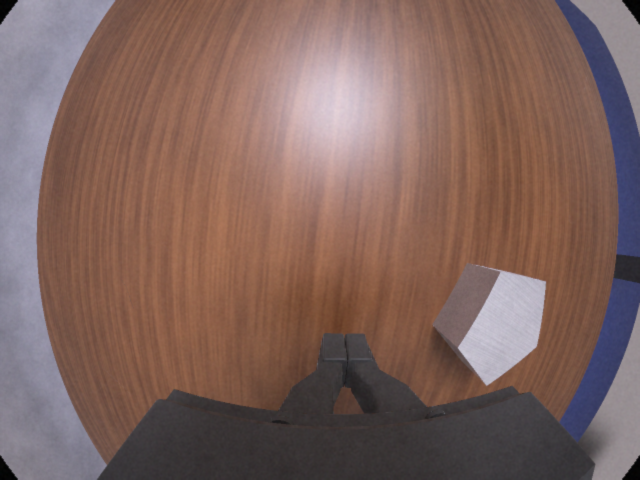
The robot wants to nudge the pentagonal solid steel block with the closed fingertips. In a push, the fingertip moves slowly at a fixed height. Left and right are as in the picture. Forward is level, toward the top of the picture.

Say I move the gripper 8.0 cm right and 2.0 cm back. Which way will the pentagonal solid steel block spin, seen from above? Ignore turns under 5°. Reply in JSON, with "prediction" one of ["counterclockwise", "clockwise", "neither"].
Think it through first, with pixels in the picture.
The push goes from [342, 347] to [491, 363].
In the picture, it goes mostly right.
The center of mass is at [494, 320].
The push's line passes below the center of mass.
Pushing right, below the center of mass, turns it counterclockwise.
Answer: {"prediction": "counterclockwise"}
